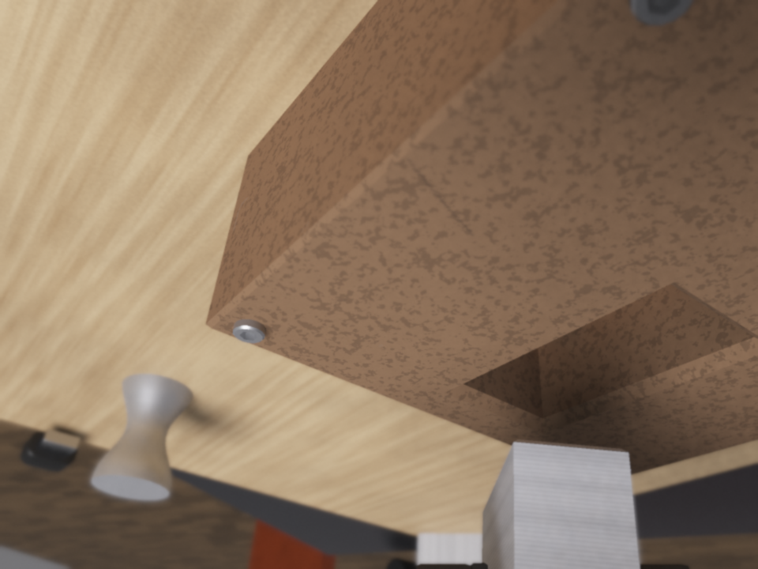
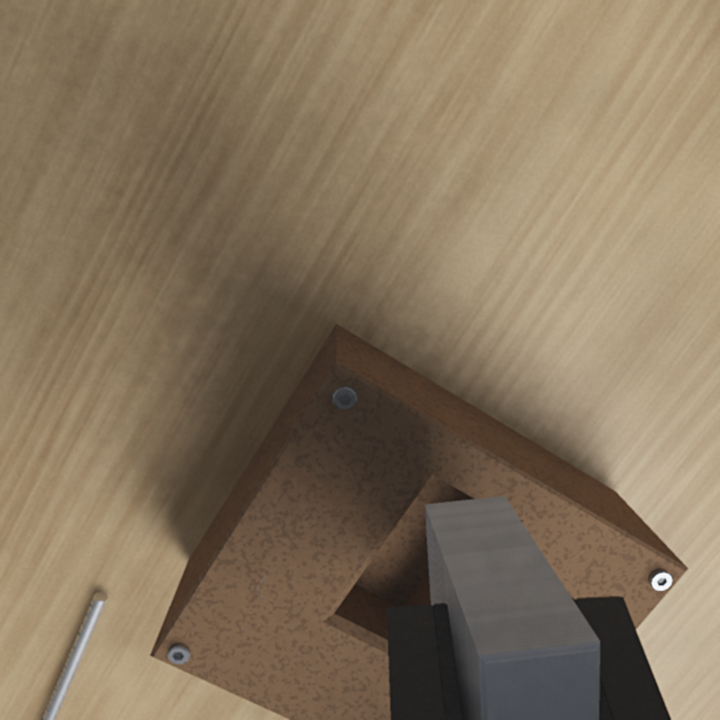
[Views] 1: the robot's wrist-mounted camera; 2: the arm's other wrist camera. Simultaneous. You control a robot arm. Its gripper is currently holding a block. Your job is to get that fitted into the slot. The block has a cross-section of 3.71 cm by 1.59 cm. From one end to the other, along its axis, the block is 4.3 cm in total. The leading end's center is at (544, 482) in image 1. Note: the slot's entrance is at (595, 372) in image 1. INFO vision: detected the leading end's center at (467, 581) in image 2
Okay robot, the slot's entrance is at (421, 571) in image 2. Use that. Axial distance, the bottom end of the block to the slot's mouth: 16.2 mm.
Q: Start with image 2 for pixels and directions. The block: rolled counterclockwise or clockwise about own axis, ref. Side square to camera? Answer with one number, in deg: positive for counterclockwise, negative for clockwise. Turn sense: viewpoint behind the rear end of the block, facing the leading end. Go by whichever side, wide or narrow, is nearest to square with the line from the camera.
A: -17
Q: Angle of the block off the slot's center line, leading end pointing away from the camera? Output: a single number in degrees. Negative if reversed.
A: +2
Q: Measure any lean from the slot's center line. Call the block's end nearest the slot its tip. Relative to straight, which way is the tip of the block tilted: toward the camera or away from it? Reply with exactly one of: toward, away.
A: away
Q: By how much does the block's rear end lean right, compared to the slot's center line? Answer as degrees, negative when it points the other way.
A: +2
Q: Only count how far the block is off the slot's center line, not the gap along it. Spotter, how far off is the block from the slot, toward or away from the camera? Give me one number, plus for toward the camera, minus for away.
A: +6.7 mm
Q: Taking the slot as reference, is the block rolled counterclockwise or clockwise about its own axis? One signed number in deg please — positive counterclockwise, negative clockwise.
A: +37
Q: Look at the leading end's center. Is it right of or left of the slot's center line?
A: Right
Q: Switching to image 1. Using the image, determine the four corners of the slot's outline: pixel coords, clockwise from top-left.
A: (459, 392), (669, 294), (757, 348), (543, 427)
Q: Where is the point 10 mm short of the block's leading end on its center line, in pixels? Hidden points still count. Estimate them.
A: (546, 546)
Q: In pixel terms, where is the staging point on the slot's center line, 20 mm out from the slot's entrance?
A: (610, 492)
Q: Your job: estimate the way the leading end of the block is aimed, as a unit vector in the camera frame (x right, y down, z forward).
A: [0.10, -0.84, 0.54]
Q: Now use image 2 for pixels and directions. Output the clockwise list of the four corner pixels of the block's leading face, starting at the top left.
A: (427, 505), (500, 498), (504, 651), (437, 659)
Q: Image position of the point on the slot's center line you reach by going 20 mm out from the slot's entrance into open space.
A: (434, 632)
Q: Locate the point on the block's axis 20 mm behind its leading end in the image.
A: (495, 650)
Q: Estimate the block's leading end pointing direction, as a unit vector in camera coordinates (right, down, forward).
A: [-0.06, -0.23, 0.97]
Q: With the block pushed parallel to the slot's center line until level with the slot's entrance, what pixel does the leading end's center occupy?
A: (452, 537)
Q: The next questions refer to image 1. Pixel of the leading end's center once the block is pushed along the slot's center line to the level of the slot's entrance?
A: (538, 391)
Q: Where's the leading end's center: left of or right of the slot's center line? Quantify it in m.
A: Left, 0.0097 m
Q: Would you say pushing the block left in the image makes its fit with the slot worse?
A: Yes
